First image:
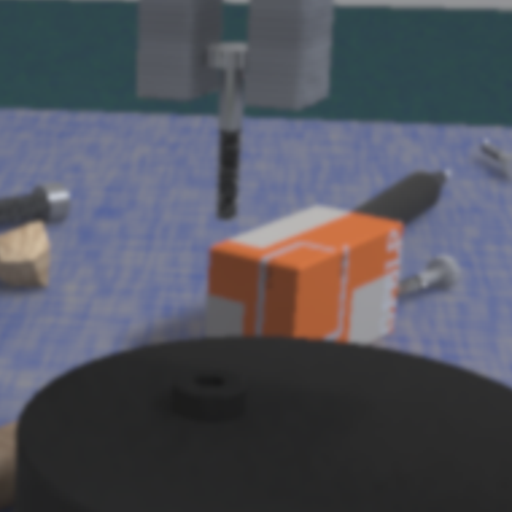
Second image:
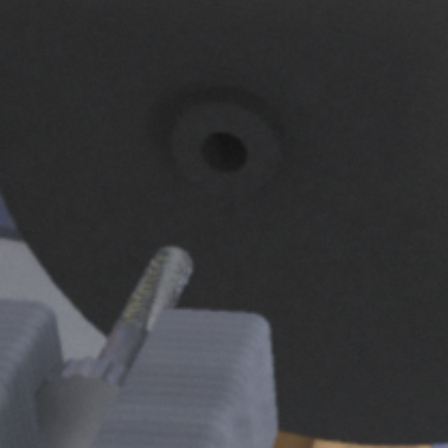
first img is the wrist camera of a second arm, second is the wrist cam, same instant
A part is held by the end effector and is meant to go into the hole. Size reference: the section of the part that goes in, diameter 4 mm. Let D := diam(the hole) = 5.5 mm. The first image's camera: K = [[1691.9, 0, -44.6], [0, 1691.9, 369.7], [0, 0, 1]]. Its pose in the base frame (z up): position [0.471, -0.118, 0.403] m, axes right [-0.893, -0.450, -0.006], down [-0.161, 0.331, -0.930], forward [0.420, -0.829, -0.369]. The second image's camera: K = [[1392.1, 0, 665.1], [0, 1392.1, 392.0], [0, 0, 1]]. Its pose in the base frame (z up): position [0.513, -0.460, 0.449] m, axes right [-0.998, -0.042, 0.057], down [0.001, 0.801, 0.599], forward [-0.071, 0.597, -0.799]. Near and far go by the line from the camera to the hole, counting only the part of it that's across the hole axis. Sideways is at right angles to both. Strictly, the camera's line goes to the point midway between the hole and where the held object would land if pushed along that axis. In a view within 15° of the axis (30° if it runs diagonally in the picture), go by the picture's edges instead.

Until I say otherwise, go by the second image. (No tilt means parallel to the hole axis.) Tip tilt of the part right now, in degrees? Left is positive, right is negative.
-3°
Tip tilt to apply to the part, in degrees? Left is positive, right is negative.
+3°
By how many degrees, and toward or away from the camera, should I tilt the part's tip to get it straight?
2 degrees, toward the camera.
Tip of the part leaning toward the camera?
No
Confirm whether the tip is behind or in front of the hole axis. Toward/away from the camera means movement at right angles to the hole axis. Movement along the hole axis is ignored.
in front
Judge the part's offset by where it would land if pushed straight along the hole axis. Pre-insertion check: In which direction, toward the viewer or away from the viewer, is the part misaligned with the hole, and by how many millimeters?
Toward the viewer, 2 mm
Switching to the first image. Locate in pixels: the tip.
[226, 218]
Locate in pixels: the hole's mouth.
[209, 381]
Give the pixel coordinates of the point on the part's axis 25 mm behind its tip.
[232, 68]
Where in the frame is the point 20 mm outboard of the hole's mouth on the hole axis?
[215, 271]
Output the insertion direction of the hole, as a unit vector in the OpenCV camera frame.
[0.01, 0.93, 0.37]
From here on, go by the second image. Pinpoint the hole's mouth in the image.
[224, 152]
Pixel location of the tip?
[173, 262]
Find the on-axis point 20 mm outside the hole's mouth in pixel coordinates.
[188, 236]
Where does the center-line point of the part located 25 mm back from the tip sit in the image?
[100, 397]
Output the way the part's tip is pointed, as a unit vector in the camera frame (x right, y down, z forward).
[-0.03, -0.56, 0.83]
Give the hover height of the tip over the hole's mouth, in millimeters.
29 mm
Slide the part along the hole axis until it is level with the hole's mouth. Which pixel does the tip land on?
[227, 136]
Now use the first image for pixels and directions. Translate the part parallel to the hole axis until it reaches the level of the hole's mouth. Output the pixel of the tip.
[217, 377]
